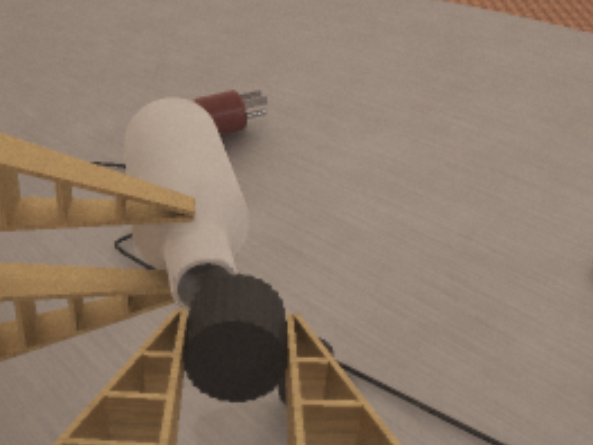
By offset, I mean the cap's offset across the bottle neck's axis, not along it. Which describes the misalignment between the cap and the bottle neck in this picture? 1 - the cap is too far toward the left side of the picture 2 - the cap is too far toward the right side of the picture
2

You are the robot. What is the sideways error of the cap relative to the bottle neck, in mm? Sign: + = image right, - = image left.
+5.7 mm

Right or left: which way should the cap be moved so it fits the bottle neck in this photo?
left

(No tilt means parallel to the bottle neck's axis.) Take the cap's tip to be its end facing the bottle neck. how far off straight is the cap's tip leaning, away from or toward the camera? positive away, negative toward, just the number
+3°

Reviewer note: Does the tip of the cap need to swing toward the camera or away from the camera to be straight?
The tip needs to swing 3° toward the camera.

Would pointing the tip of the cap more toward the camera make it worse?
No

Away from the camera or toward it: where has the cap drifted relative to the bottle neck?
Away from it

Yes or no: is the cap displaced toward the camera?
No

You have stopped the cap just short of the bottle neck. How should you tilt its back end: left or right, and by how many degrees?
Right, 10°

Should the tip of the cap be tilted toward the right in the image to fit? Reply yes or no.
no

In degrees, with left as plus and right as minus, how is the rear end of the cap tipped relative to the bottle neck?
+10°
